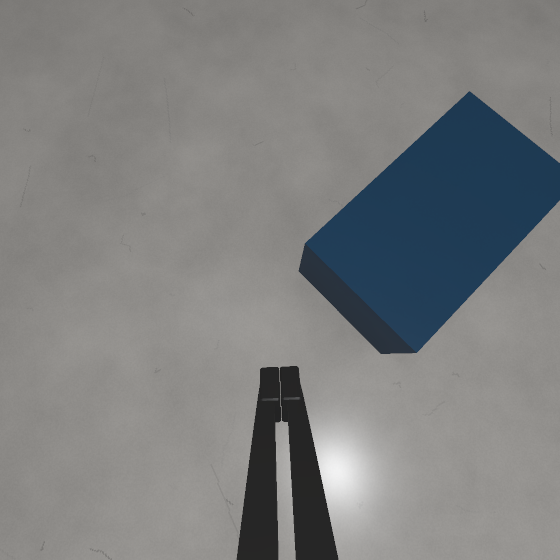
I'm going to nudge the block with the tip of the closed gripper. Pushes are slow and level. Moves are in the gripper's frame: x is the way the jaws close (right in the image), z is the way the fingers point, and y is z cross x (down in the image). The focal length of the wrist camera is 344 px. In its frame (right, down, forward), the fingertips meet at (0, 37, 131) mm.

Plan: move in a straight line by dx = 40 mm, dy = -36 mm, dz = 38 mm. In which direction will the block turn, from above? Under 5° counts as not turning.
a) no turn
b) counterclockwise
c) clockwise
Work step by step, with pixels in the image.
The push goes from (279, 377) to (371, 243).
In the image, it goes mostly up.
The center of mass is at (422, 230). Projected to the push's height, it's at (440, 214).
The push's line passes left of the center of mass.
Pushing up, left of the center of mass, turns it clockwise.
Answer: c
